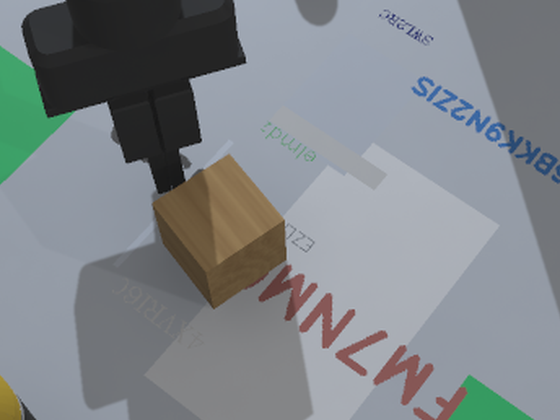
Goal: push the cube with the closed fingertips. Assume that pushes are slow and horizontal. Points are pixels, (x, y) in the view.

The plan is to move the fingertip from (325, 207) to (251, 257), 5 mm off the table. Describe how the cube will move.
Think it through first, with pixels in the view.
In the view, it goes mostly left.
The center of mass is at (221, 232). Projected to the push's height, it's at (224, 247).
The push's line passes below the center of mass.
Pushing left, below the center of mass, turns it clockwise.
Answer: It slides, and turns clockwise by about 20° (seen from above).
